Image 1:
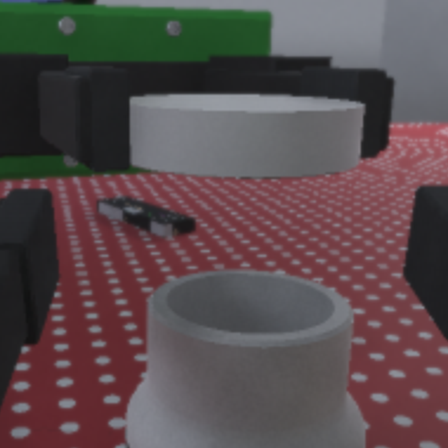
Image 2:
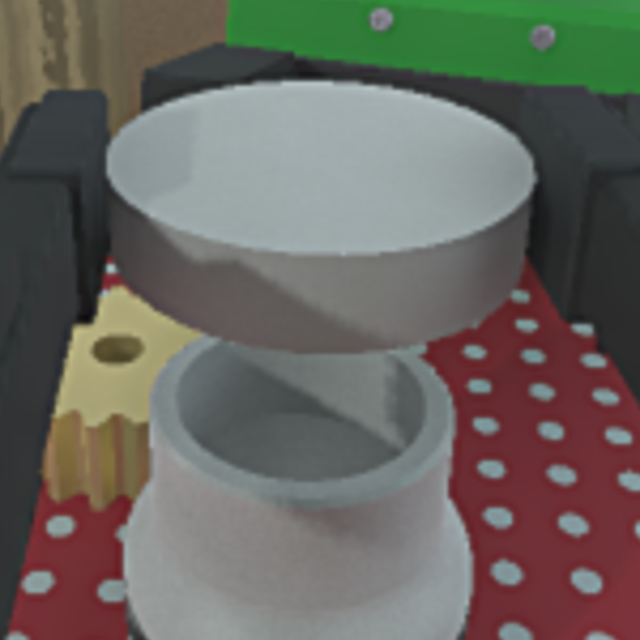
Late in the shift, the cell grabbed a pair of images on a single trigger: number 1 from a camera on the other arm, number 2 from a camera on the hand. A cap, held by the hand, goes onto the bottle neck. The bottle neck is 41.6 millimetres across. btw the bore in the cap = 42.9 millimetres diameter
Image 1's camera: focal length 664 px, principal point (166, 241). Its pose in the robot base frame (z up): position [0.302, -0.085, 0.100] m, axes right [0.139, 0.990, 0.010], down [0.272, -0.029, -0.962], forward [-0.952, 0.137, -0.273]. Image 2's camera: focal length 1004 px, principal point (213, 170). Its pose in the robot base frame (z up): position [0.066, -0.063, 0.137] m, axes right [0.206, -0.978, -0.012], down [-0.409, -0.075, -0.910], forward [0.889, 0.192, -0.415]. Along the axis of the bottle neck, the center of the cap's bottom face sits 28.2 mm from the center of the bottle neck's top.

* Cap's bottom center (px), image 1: (237, 157)
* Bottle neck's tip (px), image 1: (249, 300)
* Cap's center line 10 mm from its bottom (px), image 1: (239, 107)
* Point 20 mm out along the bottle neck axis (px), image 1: (253, 205)
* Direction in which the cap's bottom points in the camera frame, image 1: [-0.01, 0.96, 0.27]
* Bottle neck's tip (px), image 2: (300, 394)
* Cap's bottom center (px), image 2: (313, 238)
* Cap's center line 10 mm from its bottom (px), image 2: (315, 161)
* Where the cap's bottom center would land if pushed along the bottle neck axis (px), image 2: (306, 430)
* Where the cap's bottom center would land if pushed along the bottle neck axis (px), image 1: (232, 288)
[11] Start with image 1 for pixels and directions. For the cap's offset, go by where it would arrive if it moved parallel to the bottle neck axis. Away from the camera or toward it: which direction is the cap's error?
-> Away from the camera.
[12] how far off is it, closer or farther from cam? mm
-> farther, 6.5 mm
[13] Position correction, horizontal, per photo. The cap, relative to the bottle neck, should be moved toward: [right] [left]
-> Right
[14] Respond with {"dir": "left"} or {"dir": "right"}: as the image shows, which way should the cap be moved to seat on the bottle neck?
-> {"dir": "right"}
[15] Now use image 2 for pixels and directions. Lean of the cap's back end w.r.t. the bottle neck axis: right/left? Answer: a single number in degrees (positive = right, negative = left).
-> 0.0
